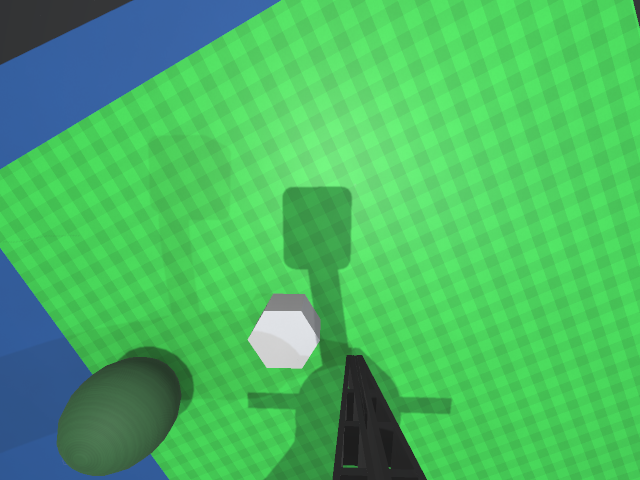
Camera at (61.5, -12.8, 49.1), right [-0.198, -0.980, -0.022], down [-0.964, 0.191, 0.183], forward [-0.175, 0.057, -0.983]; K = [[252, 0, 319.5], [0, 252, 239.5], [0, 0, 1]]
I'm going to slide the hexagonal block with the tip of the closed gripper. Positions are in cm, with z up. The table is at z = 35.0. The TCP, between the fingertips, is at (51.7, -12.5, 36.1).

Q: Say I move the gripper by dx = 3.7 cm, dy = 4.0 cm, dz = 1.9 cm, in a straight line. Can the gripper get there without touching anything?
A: No

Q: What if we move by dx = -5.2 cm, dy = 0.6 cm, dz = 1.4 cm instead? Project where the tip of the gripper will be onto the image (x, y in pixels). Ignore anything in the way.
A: (361, 463)
